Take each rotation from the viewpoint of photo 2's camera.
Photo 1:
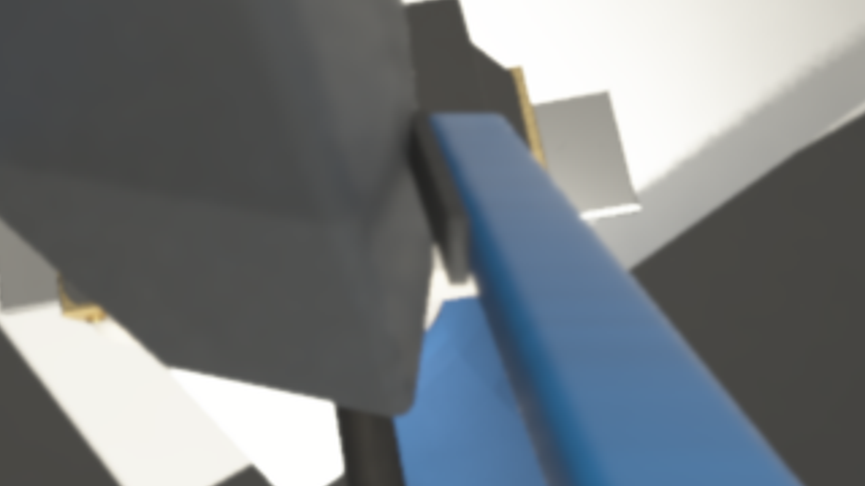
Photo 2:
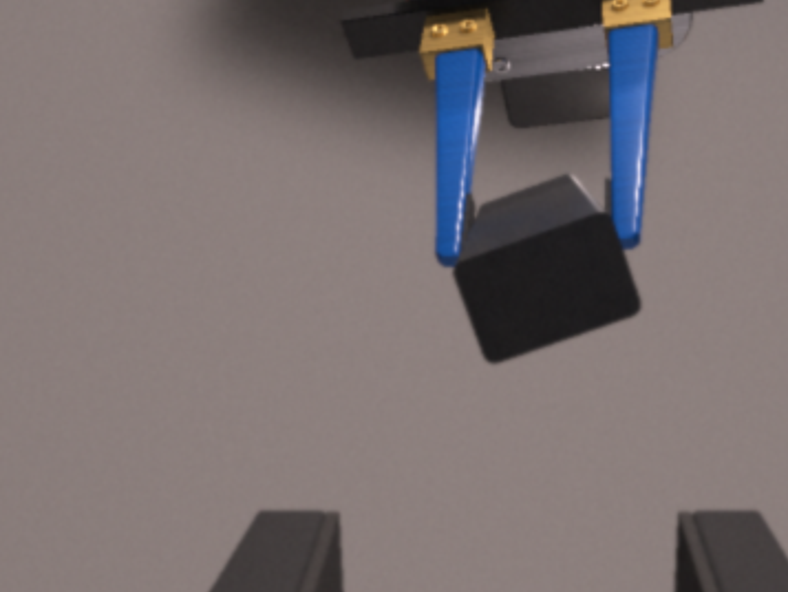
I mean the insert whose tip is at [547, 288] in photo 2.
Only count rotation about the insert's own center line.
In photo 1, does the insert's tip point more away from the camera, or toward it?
away

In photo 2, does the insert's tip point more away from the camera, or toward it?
toward

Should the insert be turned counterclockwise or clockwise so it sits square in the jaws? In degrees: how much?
clockwise, 12.8°
